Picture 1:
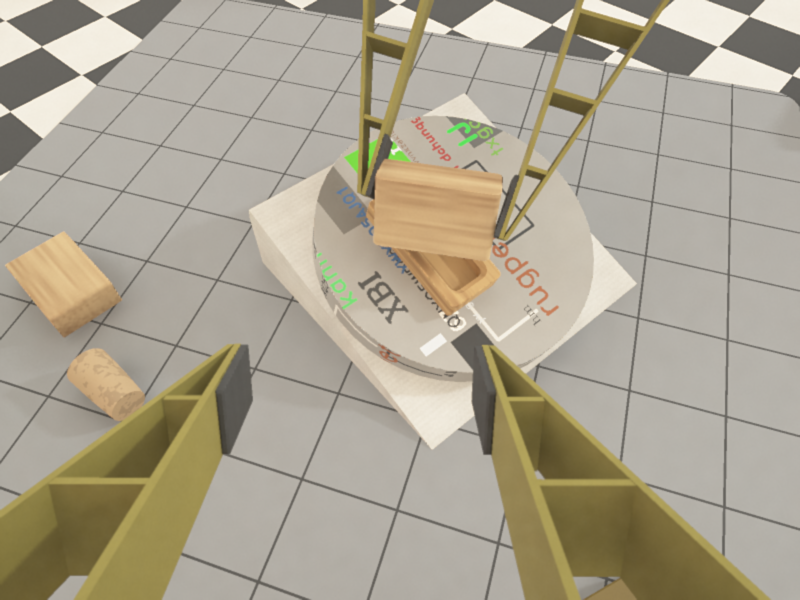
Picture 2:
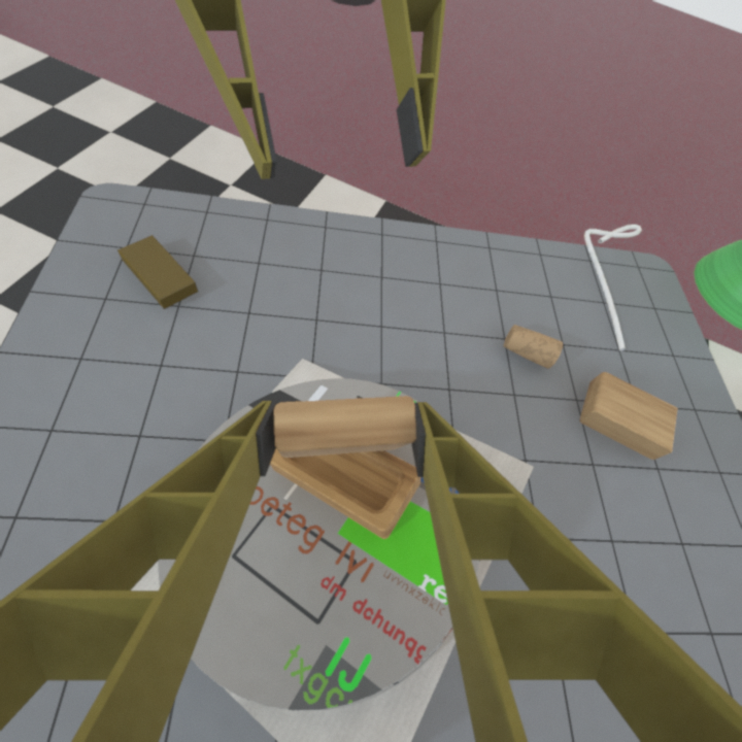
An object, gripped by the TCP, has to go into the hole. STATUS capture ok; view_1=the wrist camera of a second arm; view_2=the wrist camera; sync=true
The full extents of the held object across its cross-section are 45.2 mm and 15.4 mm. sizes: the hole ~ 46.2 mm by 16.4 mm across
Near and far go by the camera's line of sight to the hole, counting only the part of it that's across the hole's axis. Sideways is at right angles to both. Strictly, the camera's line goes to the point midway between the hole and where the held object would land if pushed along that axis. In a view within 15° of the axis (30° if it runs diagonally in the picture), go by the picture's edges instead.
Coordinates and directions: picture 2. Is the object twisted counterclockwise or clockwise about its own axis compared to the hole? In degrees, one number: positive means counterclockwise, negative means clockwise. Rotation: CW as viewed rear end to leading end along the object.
38
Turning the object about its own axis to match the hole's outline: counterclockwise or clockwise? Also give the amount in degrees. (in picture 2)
38° clockwise
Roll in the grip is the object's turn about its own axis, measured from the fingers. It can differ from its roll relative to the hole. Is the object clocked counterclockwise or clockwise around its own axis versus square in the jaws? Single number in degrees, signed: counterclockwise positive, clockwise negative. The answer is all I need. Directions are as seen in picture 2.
5
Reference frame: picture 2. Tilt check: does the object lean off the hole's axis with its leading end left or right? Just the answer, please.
left
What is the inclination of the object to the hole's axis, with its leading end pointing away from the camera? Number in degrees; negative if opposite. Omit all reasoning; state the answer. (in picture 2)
27
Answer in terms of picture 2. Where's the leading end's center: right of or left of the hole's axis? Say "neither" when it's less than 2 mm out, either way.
right
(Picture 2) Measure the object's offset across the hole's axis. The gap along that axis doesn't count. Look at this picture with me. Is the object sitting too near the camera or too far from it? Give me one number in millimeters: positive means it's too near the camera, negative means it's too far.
-7.2 mm
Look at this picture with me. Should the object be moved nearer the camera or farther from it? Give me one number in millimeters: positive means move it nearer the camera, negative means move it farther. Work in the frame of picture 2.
+7.2 mm
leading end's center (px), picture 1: (432, 242)
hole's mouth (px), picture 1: (434, 238)
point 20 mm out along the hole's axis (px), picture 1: (446, 213)
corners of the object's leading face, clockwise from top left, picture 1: (380, 224), (490, 240), (488, 261), (373, 244)
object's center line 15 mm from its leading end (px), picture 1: (436, 209)
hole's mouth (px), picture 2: (340, 463)
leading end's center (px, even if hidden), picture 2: (339, 433)
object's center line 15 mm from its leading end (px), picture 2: (343, 428)
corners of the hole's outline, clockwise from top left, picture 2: (307, 423), (402, 474), (379, 511), (282, 453)
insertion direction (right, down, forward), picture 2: [0.10, 0.62, 0.78]
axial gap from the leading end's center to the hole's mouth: 9.7 mm
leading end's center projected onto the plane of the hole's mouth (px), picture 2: (343, 445)
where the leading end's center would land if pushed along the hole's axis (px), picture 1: (427, 253)
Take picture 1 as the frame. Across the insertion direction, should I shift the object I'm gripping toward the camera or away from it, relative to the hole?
I should shift it away from the camera.
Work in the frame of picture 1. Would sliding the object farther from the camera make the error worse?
No
